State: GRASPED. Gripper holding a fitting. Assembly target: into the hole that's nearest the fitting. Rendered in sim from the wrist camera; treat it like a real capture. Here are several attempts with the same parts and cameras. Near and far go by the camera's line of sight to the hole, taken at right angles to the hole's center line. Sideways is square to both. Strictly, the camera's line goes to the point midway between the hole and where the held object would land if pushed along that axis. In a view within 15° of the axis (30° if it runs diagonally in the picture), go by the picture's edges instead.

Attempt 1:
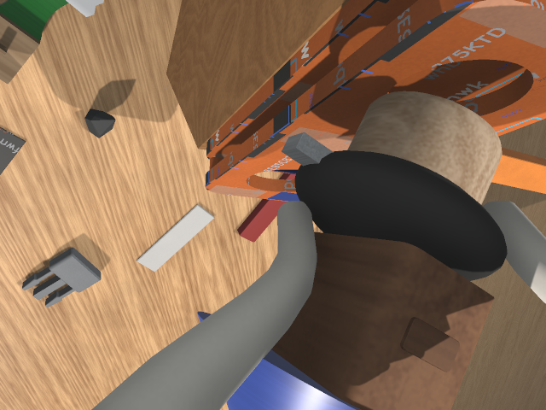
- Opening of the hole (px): (455, 95)

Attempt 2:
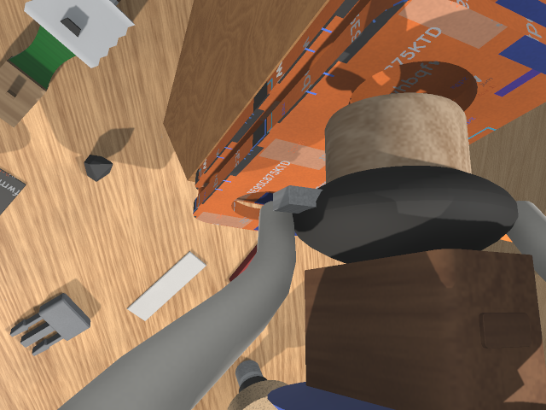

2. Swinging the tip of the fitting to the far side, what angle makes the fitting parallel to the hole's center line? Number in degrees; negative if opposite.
9
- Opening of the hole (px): (411, 101)
